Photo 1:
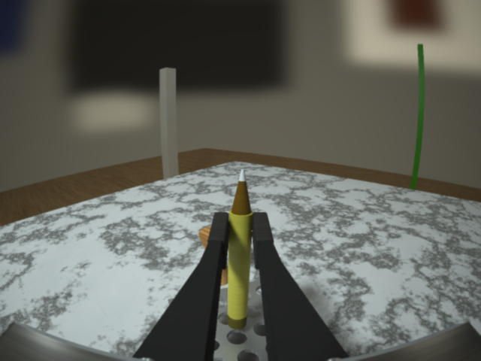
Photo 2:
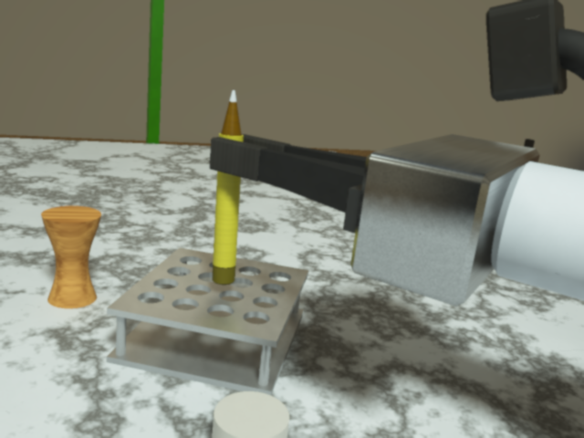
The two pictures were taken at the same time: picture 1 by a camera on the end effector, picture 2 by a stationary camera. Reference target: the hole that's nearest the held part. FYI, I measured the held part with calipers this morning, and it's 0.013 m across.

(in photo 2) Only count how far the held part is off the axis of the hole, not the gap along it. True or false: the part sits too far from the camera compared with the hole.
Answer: True

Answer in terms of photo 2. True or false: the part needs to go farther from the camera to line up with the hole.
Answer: False

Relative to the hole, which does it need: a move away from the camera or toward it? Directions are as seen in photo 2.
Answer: toward

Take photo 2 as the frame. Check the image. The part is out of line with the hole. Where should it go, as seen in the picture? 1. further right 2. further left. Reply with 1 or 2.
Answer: 1

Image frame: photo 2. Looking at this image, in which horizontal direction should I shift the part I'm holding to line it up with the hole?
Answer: To the right.

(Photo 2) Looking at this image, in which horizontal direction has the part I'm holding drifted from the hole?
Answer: To the left.

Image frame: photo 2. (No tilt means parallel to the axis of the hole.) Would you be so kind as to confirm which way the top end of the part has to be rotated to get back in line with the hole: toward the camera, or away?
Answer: Toward

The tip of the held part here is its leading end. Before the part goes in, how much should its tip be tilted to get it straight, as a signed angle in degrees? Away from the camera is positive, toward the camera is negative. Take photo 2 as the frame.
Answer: +3.5°
